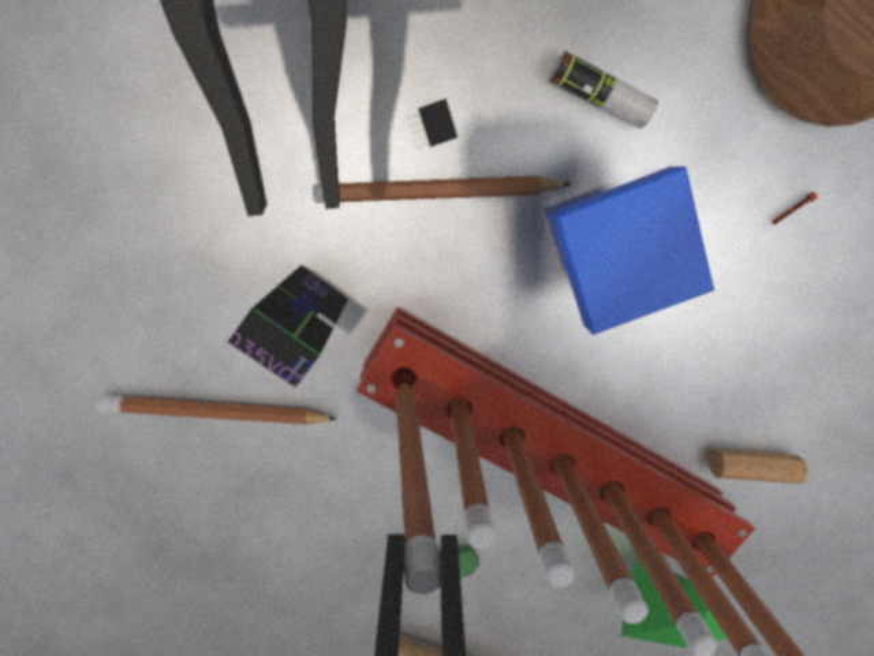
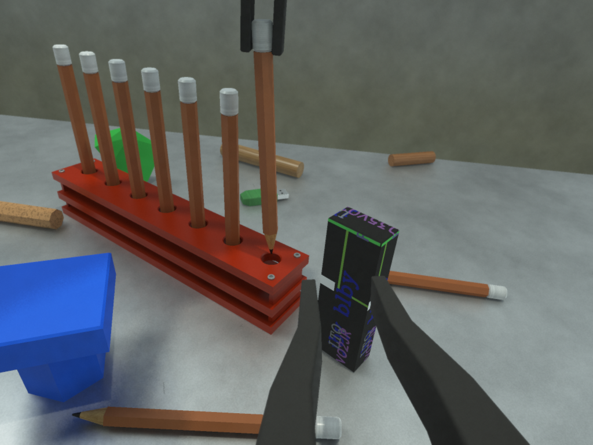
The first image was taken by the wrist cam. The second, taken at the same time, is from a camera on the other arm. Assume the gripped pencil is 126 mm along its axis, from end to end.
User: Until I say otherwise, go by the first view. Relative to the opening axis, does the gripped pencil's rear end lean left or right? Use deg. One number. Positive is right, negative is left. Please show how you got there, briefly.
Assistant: Leading end at (403, 382)
50 mm back along its center line: (409, 433)
If it were straight, that would be at (400, 433)
The difference has a component of 8.3 px right
At about 2.63 px/mm, that's 8.3 / 2.63 = 3.2 mm
Its rear end leans asin(3.2 / 50) = 4° that way, so its leading end points left
=> 4
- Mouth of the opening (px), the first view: (404, 379)
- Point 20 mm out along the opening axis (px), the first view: (402, 396)
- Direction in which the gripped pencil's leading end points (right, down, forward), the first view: [-0.10, -0.30, 0.95]
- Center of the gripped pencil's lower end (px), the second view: (271, 253)
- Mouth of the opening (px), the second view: (271, 258)
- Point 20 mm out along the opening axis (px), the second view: (272, 230)
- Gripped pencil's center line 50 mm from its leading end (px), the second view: (268, 178)
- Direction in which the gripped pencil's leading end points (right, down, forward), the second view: [0.00, 0.85, 0.53]
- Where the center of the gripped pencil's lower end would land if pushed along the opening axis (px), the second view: (271, 258)
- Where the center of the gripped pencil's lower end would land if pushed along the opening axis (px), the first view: (403, 379)
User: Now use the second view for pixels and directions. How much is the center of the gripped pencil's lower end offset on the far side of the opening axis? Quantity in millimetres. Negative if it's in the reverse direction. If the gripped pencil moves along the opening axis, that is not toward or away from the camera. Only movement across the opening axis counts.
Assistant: 0.0
